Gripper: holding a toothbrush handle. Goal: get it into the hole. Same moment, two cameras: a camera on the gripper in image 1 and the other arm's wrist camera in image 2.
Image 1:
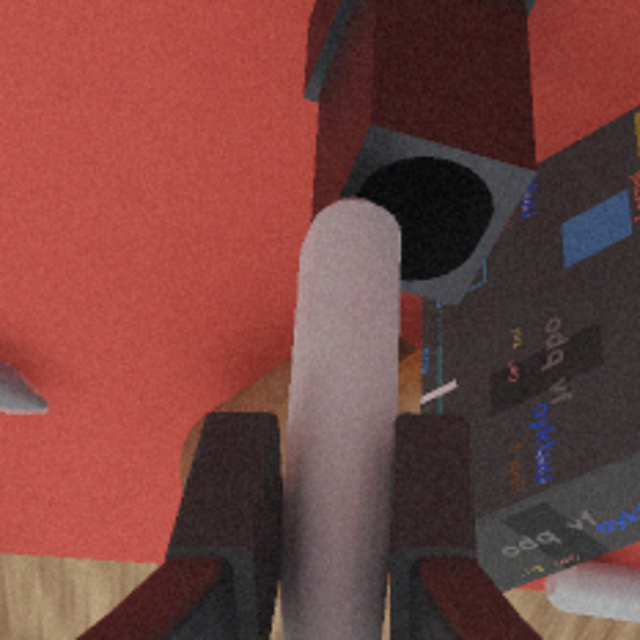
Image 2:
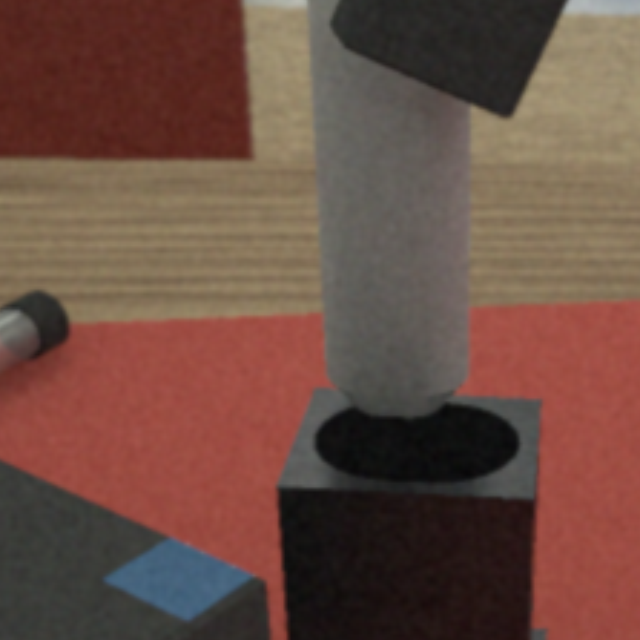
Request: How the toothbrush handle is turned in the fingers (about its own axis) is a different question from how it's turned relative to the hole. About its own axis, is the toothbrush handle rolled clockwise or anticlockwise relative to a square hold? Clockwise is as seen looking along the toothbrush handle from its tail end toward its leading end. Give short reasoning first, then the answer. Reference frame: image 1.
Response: Across its leading end, its midline runs from [325, 217] to [375, 230]
Square in the fingers, that would run from [324, 223] to [377, 223]
So it's rolled about 20° clockwise
Final answer: Clockwise
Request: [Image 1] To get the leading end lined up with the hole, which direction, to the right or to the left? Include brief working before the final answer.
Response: Leading end at [350, 223], hole at [417, 222]
Gap along the axis ≈ 0.2 mm
Pushed straight in, it lands at [350, 222]
Its miss has a component of 66.8 px to the left
Scale that way ≈ 7.57 px/mm
Offset = 66.8 / 7.57 = 8.8 mm
Final answer: Right
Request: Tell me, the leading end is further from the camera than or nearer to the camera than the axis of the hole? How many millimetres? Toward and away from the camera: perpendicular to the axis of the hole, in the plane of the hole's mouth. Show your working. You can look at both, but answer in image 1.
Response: Image 1: leading end at [350, 223], hole at [417, 222]
Image 2: leading end at [398, 402], hole at [417, 439]
Let g be the gap along the axis, d the offset away from image 1's camera, and s the offset to the right in image 1
s ≈ -8.8 mm
In image 1 it looks 0.3 mm out along the axis: 0.71 g + 0.71 d + 0.02 s = 0.3
In image 2 it looks -2.2 mm across the axis (right is positive): -0.98 d + 0.19 s = -2.2
Solving: g = 0.1 mm, d = 0.5 mm
Final answer: Further, 0.5 mm
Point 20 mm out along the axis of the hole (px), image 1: [417, 338]
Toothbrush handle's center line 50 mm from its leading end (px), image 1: [335, 547]
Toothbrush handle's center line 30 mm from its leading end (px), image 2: [393, 154]
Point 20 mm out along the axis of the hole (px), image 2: [416, 274]
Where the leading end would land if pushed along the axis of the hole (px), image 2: [398, 403]
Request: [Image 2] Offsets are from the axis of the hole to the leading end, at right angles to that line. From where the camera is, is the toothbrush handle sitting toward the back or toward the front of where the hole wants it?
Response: back
